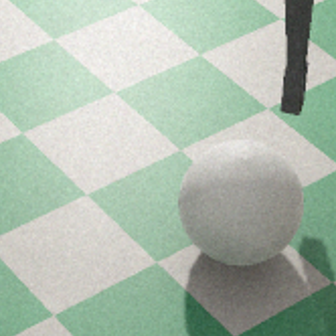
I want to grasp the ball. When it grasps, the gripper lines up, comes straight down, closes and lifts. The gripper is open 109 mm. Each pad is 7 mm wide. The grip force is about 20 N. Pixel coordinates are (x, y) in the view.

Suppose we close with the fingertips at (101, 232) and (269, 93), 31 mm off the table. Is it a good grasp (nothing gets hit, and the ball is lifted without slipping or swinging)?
No.
